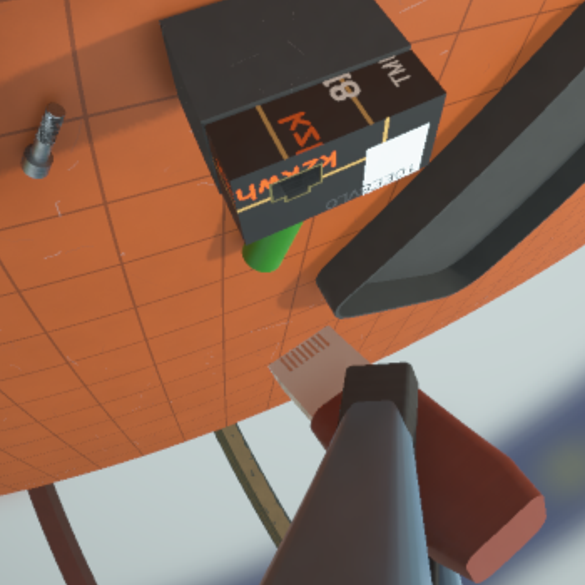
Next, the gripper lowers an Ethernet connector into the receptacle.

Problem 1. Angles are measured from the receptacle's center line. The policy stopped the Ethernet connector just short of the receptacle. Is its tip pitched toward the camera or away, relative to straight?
Its tip is pitched away from the camera.

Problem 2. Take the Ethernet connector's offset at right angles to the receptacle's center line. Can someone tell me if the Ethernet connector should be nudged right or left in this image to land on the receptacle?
It should be nudged right.

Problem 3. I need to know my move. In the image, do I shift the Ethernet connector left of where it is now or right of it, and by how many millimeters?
Right of it, 15 mm

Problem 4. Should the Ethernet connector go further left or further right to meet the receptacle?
right

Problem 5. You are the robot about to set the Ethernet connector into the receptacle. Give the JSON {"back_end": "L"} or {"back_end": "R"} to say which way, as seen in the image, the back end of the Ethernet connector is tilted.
{"back_end": "R"}

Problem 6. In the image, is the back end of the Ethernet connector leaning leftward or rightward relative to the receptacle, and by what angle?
Rightward, 13°

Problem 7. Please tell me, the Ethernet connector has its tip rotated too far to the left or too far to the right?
Too far to the left.

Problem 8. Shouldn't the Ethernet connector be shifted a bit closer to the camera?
No

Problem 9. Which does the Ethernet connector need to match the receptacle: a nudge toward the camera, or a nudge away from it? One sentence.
It needs a nudge away from the camera.
